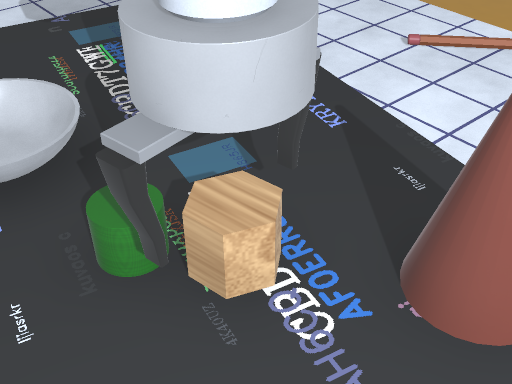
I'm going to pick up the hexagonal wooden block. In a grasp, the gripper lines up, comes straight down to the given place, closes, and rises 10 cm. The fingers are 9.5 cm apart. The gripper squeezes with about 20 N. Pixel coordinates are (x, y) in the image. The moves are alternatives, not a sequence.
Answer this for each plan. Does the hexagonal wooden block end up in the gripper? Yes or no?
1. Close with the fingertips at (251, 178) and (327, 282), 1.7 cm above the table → No
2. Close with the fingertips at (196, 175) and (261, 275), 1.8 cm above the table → Yes
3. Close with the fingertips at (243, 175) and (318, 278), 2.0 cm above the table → No
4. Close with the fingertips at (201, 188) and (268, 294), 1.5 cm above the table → Yes
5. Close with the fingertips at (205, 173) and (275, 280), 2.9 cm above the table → Yes
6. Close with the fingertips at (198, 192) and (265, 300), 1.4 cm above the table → Yes
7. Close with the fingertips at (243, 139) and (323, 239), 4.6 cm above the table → No
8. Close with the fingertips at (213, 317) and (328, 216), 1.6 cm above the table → No
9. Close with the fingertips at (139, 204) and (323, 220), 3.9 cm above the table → Yes
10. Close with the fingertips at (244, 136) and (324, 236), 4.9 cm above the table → No
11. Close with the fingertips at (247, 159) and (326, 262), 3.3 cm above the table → No
